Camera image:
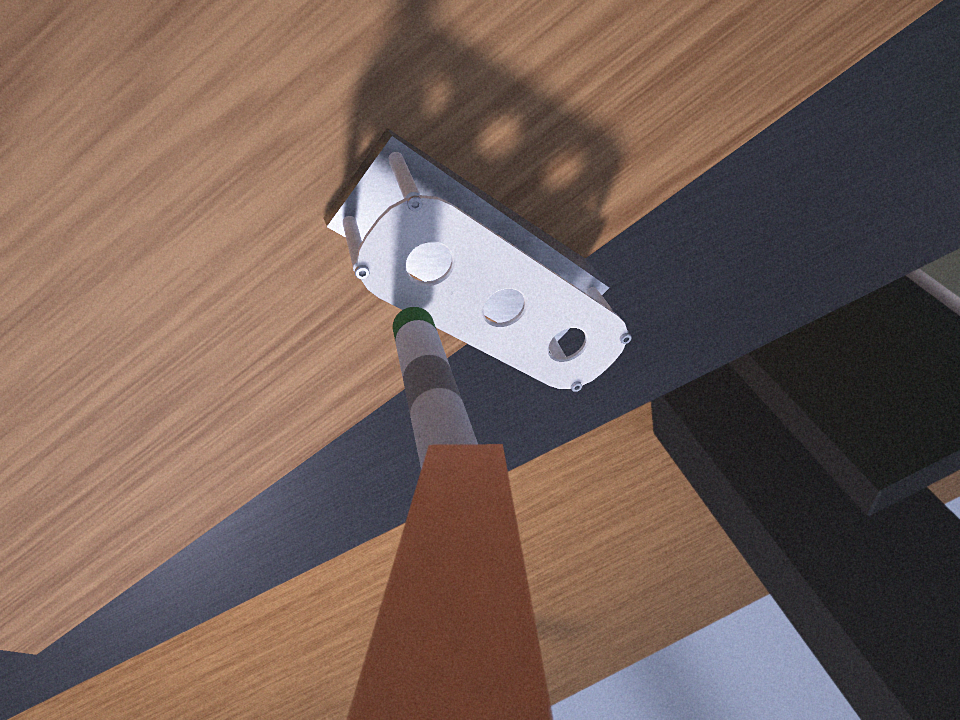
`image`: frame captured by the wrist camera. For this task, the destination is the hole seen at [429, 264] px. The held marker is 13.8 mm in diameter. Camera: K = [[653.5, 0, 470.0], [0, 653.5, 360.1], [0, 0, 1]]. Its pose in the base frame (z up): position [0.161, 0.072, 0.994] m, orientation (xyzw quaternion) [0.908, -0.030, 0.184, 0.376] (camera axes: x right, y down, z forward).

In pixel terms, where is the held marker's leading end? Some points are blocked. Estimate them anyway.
(413, 325)
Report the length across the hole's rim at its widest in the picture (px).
47 px
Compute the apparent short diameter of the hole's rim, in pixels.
40 px
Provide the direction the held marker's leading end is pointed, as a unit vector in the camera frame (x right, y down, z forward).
[-0.18, -0.42, 0.89]
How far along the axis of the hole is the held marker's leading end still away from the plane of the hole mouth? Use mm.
5.2 mm
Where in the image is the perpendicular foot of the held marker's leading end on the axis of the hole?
(433, 272)
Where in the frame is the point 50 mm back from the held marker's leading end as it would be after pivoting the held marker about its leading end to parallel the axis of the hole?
(447, 431)
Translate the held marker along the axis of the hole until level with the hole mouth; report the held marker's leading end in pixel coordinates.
(410, 316)
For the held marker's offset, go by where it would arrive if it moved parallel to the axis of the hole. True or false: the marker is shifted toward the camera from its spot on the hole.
False
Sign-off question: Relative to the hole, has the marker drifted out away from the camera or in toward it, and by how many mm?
Out away from the camera, 16.9 mm
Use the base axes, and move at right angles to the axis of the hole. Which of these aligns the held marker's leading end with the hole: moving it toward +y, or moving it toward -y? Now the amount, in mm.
+y, 19.6 mm
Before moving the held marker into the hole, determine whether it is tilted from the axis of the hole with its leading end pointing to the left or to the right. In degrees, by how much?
0°
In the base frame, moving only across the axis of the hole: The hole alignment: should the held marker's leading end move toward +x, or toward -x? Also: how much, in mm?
+x, 6.4 mm
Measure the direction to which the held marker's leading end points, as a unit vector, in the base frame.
[0.19, -0.33, -0.93]
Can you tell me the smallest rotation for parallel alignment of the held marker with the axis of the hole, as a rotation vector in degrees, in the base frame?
[14, 5, 1]
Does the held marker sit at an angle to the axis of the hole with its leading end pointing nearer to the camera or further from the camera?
further
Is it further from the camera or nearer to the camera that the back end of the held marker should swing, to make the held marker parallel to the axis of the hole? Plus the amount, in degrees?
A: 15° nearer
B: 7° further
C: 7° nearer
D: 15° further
D
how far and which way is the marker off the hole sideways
11.9 mm left
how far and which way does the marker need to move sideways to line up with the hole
11.9 mm right
